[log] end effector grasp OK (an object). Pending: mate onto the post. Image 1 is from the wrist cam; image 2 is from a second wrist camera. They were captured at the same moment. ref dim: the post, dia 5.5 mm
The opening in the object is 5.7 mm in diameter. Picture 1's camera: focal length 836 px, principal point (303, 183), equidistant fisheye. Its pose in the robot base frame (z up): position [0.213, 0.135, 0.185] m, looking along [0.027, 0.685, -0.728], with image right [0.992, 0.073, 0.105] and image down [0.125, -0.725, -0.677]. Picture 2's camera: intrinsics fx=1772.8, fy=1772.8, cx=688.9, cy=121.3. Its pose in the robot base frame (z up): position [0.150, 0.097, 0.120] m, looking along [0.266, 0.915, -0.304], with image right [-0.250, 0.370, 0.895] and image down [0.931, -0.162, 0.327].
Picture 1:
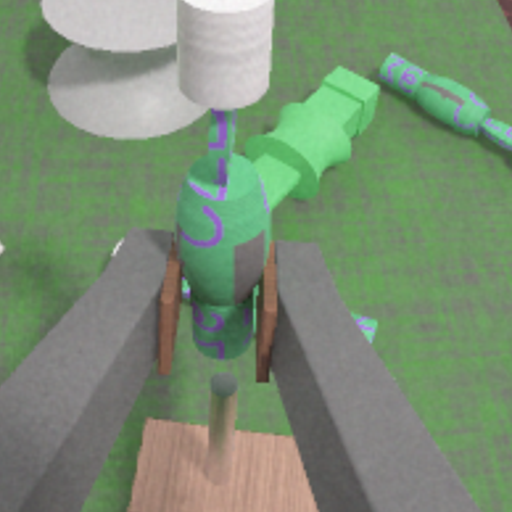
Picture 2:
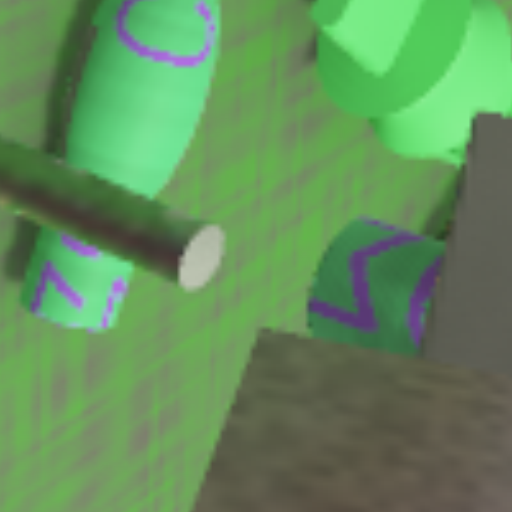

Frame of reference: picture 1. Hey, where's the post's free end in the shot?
(223, 384)
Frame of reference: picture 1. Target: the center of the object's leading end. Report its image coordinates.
(222, 335)
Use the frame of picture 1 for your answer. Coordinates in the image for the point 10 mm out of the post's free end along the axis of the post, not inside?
(225, 357)
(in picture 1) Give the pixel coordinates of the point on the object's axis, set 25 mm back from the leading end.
(222, 245)
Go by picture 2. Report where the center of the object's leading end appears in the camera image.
(342, 280)
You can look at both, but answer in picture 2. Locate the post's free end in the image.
(202, 257)
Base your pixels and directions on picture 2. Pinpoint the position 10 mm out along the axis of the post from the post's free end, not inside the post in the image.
(305, 301)
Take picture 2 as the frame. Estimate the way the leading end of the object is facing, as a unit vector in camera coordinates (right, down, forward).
[-0.92, -0.29, 0.28]
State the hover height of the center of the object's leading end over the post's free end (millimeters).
11
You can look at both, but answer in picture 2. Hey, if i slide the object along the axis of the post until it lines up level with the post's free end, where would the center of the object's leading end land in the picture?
(234, 234)
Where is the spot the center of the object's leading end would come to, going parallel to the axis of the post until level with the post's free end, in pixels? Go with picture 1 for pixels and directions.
(221, 365)
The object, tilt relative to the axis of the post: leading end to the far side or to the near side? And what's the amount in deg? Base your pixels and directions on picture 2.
1° to the near side
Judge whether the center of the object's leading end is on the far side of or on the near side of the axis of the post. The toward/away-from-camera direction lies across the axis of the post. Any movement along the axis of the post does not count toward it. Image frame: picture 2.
far side
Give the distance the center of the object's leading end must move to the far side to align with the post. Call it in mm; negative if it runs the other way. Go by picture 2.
-3
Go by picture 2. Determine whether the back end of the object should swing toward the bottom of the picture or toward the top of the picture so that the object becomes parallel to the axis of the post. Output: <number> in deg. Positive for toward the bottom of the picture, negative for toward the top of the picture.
3
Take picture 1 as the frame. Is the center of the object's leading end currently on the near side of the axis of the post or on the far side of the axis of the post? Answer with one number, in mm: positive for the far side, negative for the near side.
4
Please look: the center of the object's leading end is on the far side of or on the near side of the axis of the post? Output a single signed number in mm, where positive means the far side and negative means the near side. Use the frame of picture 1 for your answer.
4
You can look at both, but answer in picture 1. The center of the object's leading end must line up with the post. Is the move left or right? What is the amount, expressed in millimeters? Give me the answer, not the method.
1 mm right
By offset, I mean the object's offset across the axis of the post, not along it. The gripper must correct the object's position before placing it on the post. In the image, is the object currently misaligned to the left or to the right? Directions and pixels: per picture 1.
To the left
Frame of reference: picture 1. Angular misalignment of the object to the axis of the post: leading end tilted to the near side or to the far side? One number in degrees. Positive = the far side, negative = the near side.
-2
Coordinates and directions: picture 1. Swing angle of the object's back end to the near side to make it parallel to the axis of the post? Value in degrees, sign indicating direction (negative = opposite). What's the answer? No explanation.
2
